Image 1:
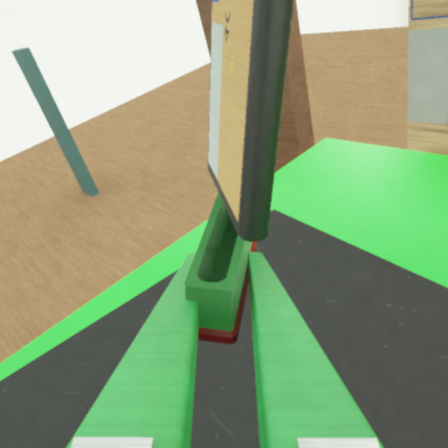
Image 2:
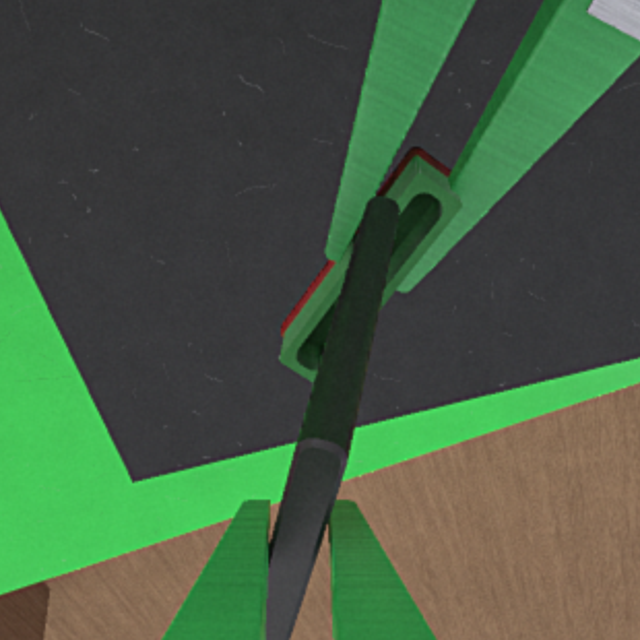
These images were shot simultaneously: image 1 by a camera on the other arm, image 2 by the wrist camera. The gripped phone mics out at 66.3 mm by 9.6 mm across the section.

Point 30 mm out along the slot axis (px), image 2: (365, 329)
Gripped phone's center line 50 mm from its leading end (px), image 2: (332, 397)
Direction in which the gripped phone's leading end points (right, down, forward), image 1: [-0.04, 0.86, 0.52]
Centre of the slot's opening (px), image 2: (364, 287)
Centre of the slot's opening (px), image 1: (227, 224)
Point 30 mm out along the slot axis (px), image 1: (226, 153)
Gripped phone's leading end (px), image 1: (233, 199)
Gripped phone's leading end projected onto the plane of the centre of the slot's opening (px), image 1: (233, 222)
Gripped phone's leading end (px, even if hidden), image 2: (356, 301)
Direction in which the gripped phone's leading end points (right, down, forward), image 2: [0.20, -0.64, 0.74]

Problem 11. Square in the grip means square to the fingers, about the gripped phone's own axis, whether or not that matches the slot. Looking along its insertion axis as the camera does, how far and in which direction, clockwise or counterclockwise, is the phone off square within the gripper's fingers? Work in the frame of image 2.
It's 12° clockwise off square in the fingers.

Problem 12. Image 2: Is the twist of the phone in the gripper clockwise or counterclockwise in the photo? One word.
clockwise
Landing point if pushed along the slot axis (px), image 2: (356, 287)

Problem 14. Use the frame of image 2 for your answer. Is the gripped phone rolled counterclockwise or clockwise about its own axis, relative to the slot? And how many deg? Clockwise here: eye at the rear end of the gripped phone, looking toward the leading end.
Counterclockwise, 22°
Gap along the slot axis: 11 mm

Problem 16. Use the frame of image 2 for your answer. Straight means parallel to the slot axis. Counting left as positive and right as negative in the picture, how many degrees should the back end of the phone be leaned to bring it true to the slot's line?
-7°

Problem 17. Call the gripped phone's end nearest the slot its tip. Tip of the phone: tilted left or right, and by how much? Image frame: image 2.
Right by 7°

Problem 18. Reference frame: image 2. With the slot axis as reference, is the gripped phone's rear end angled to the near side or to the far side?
Far side
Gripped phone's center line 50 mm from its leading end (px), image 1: (241, 53)

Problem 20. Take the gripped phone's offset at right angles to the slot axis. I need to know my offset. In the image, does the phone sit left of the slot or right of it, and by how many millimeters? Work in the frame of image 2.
Left of it, 2 mm

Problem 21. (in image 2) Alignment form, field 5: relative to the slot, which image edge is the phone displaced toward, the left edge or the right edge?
Left edge
